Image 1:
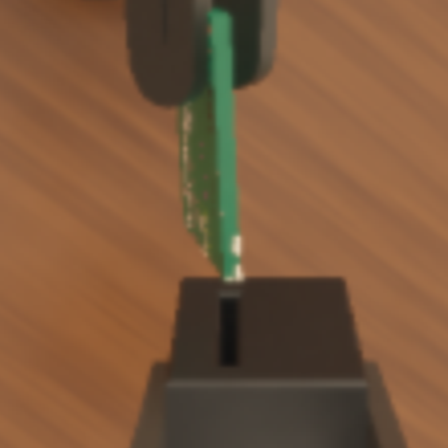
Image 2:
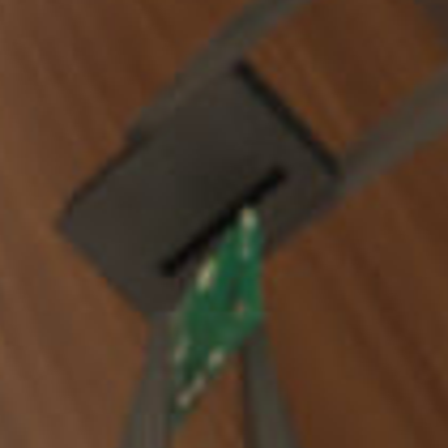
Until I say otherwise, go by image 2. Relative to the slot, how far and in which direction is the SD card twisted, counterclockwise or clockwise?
It's twisted 14° counterclockwise.
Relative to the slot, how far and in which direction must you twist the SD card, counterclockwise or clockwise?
Twist it 14° clockwise.
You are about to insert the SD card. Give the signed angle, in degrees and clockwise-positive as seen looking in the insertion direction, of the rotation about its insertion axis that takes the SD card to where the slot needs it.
+14°
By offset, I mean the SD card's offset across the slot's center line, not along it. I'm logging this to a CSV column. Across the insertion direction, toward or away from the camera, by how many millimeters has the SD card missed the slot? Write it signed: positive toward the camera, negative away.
-5
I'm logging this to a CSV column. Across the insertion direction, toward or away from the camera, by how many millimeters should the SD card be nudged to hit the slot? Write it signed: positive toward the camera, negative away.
5
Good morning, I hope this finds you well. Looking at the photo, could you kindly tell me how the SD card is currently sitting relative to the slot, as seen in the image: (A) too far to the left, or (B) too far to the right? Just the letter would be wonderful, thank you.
A
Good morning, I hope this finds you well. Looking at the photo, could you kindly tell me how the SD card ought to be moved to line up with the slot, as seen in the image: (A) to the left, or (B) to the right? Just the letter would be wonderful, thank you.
B
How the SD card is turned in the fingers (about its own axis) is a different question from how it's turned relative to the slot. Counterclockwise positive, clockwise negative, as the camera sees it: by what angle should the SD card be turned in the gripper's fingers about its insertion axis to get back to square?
32°
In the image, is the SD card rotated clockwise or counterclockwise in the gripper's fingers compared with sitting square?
clockwise
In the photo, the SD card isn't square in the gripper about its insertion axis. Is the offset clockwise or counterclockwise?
Clockwise
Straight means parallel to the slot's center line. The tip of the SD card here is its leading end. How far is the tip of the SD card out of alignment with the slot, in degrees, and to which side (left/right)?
2 degrees, left
